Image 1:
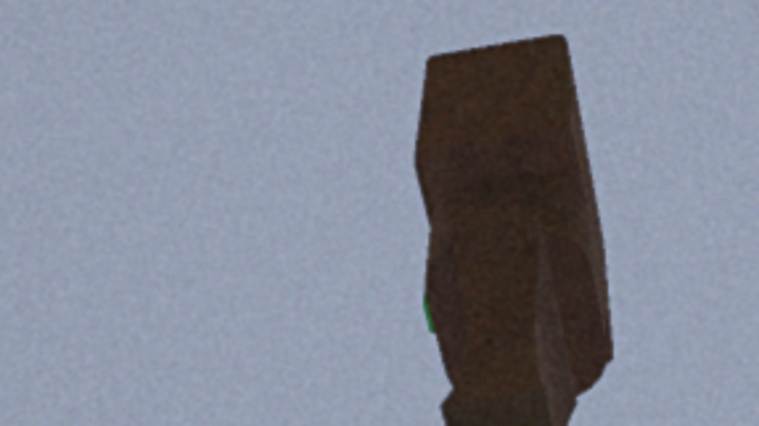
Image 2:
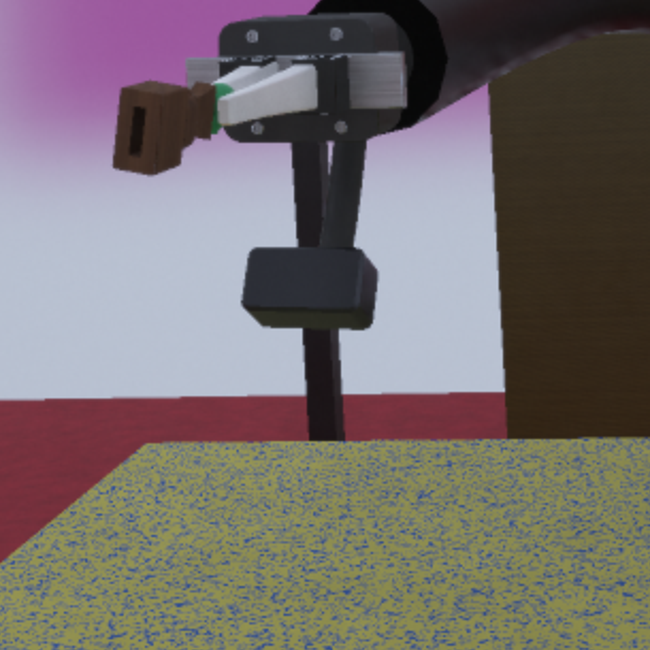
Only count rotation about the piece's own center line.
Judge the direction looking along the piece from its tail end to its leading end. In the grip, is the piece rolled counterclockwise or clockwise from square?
Counterclockwise

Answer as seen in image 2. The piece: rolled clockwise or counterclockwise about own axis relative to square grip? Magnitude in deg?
Clockwise, 11°

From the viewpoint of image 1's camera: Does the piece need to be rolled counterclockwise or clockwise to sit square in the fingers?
Clockwise
